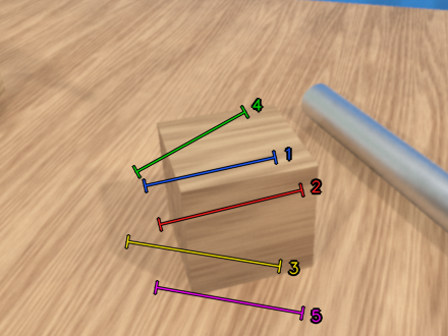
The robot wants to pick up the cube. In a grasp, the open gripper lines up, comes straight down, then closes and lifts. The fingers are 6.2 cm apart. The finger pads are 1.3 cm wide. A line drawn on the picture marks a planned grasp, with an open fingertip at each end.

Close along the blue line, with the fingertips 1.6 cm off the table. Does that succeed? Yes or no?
No
